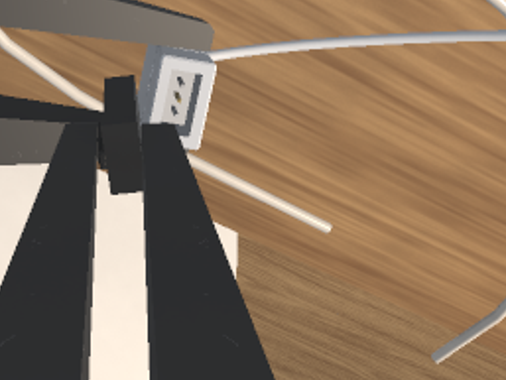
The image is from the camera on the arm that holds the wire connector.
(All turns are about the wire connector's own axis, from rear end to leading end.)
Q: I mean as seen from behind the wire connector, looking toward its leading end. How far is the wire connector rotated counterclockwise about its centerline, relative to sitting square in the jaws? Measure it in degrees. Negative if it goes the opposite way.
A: 7
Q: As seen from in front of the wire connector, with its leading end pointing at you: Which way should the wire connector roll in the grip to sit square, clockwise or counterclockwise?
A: counterclockwise
